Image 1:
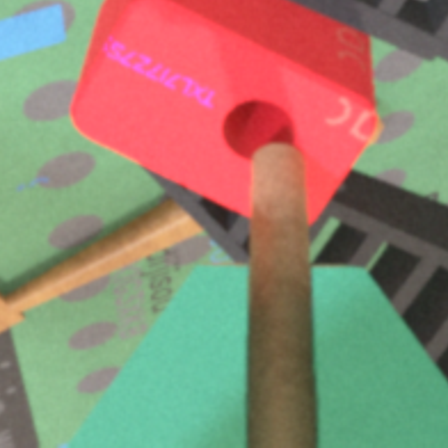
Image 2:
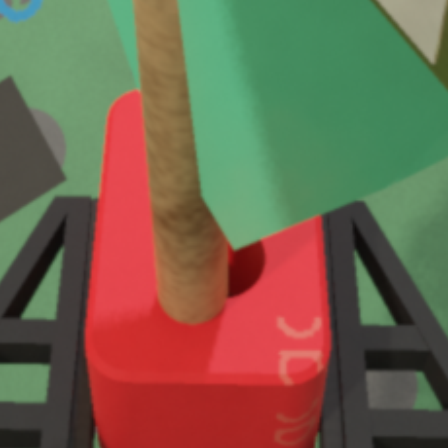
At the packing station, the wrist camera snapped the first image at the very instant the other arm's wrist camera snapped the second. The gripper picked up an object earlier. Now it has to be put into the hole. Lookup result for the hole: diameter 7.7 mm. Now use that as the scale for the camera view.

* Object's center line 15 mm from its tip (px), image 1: (280, 289)
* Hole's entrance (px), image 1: (258, 131)
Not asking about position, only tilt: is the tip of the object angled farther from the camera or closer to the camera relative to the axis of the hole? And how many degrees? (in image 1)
2° closer
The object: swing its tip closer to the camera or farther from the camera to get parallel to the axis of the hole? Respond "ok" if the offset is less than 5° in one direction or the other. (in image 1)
ok
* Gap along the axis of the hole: 1 mm
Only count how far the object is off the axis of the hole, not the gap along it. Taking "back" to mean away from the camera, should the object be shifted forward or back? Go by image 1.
forward
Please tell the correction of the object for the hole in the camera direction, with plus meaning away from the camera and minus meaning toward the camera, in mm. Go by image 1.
-3 mm
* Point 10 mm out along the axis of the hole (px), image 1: (253, 204)
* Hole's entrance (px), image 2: (219, 256)
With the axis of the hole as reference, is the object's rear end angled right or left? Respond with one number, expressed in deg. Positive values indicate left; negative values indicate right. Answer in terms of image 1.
-2
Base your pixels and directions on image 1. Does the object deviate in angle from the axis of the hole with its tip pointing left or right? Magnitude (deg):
2° left
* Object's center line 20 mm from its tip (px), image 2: (186, 145)
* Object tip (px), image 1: (278, 165)
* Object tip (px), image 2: (192, 290)
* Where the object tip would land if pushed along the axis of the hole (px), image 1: (278, 160)
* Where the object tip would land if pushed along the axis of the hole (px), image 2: (192, 294)
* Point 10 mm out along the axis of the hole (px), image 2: (220, 183)
